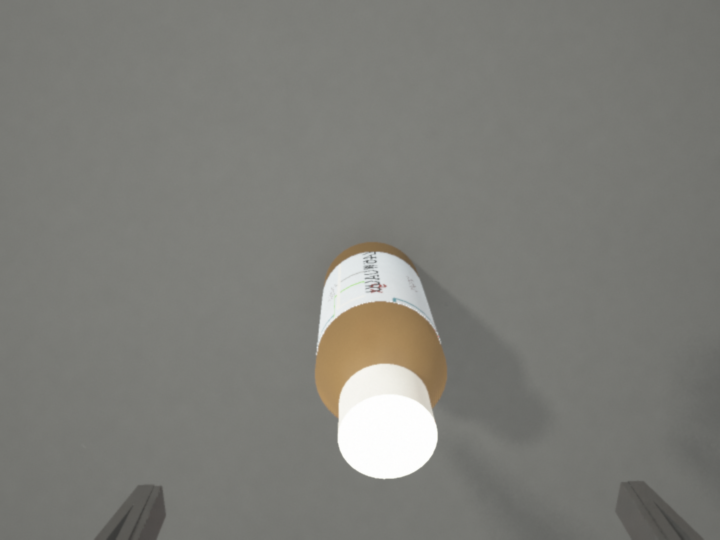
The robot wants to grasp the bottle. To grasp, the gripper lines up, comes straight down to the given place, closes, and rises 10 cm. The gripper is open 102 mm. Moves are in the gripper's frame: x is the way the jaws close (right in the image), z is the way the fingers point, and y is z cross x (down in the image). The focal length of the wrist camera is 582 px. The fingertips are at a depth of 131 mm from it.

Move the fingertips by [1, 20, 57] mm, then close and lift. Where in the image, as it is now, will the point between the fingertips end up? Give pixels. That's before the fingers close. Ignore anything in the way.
[382, 422]

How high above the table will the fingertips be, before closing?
92 mm

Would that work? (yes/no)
no

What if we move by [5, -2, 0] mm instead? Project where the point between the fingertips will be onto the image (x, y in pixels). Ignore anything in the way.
[414, 492]

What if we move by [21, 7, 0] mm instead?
[484, 522]

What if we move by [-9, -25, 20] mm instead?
[352, 357]

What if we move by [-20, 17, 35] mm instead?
[312, 460]

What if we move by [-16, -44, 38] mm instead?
[324, 258]

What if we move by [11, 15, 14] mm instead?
[431, 505]
